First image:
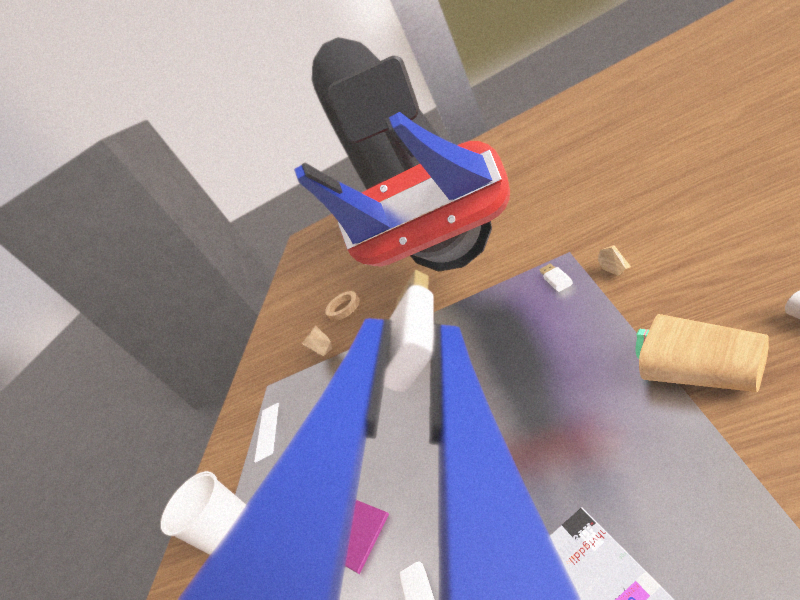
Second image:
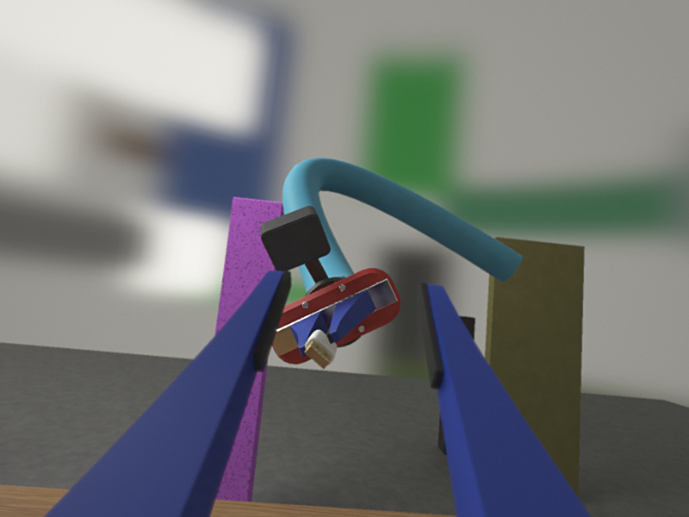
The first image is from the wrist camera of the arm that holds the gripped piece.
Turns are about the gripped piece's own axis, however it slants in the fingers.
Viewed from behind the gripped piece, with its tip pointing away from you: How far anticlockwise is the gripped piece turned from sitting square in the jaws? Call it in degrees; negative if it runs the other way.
-24

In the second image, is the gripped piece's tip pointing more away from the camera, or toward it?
Toward

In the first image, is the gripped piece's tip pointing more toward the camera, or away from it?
Away

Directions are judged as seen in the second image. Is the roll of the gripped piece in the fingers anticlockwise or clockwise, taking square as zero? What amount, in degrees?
24° anticlockwise
